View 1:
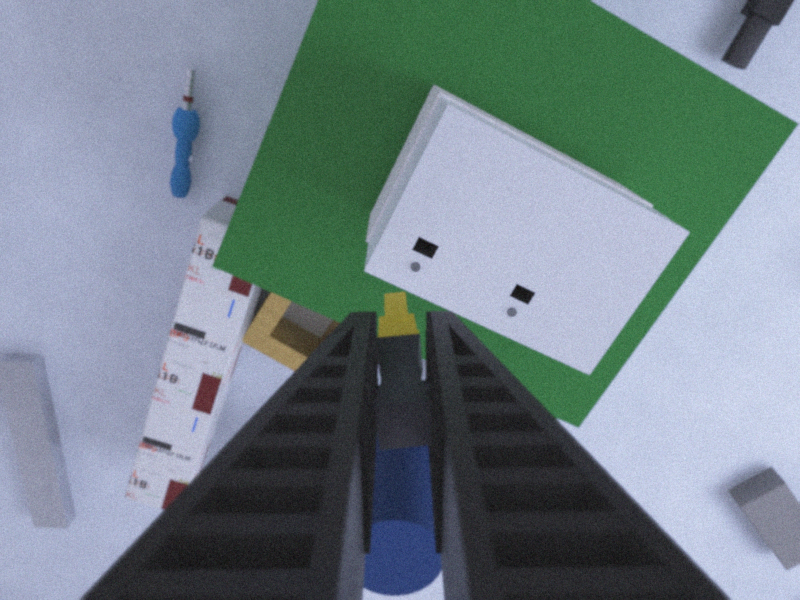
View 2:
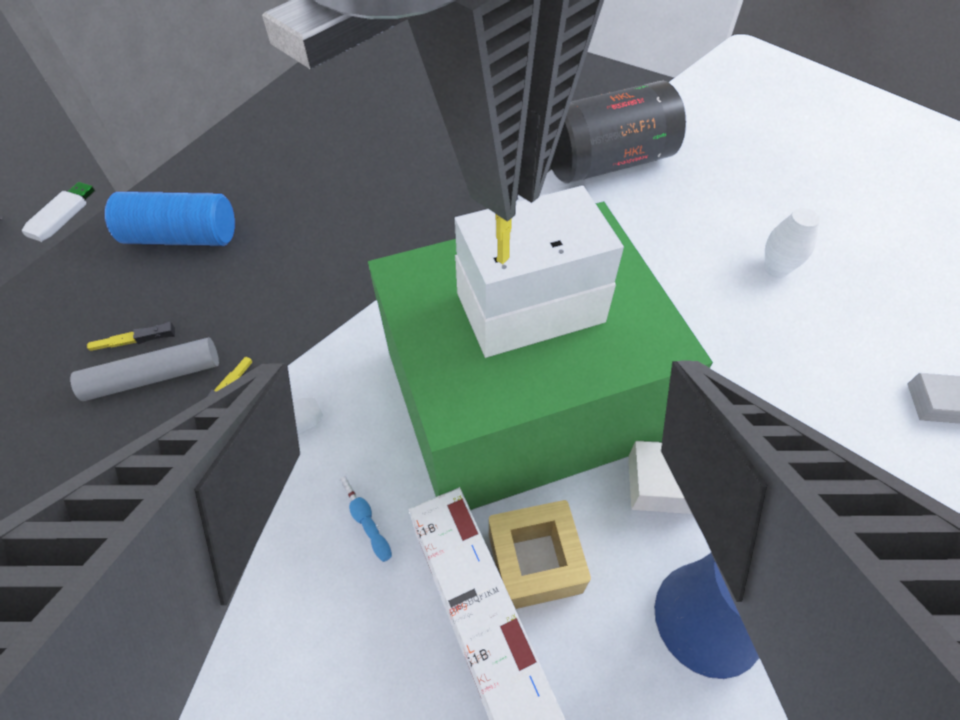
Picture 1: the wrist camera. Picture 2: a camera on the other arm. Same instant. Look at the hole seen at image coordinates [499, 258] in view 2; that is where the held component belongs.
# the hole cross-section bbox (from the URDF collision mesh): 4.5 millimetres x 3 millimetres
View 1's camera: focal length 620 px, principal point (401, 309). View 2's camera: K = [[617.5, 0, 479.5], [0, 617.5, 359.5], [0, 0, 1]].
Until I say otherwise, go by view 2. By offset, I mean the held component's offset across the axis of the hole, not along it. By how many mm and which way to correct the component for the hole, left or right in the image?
1.3 mm left
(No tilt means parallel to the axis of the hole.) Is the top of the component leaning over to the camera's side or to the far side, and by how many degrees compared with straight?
To the far side, 3 degrees.
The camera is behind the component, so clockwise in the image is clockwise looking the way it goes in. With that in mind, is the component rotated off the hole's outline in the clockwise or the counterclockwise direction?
It's rotated off in the counterclockwise direction.
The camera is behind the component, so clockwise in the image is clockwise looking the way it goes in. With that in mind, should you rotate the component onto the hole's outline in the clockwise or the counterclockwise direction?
Rotate it in the clockwise direction.
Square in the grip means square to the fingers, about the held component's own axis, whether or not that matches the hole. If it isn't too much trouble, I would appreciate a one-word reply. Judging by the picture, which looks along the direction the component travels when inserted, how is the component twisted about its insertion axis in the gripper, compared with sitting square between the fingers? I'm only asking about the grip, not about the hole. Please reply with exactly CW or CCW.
CCW
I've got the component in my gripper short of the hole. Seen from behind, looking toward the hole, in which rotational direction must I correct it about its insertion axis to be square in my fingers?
Clockwise
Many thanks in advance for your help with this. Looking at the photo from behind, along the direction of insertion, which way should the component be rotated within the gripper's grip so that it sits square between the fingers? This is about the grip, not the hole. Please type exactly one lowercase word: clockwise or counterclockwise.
clockwise
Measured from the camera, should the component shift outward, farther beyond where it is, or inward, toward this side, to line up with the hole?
Outward
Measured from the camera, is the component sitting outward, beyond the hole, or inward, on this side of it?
Inward
